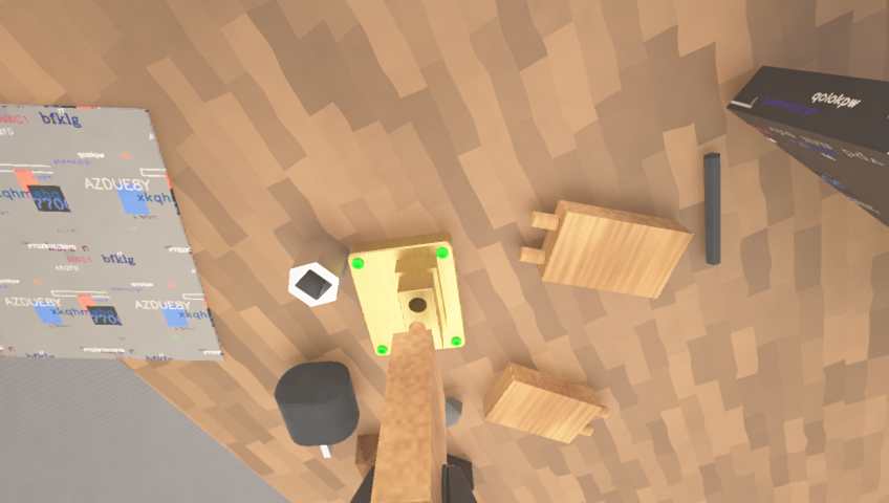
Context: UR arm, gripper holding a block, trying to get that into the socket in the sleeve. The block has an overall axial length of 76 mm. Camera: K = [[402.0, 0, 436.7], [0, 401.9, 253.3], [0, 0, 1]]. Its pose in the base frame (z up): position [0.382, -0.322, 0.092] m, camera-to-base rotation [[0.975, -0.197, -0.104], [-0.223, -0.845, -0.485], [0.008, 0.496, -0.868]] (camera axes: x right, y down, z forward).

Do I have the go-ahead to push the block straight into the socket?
Yes. It's lined up and straight, so guide it straight in.

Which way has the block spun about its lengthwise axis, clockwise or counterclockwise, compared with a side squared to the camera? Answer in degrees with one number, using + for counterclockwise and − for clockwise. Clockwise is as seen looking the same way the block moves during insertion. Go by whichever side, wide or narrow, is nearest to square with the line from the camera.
11

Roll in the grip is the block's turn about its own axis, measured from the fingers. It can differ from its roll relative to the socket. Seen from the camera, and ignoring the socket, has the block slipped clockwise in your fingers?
No

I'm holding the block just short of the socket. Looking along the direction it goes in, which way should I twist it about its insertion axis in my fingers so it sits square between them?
Clockwise

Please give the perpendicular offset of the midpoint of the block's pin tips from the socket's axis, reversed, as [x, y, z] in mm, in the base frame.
[-0.4, -0.2, 0.0]

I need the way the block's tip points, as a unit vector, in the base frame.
[0.00, 0.00, -1.00]
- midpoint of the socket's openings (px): (421, 322)
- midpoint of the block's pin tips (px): (421, 345)
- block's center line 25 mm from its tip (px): (419, 390)
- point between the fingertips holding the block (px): (415, 472)
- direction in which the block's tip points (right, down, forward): [-0.01, -0.49, 0.87]
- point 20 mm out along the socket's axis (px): (420, 352)

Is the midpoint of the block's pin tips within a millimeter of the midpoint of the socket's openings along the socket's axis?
no
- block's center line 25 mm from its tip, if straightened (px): (419, 390)
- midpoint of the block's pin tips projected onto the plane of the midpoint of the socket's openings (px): (422, 321)
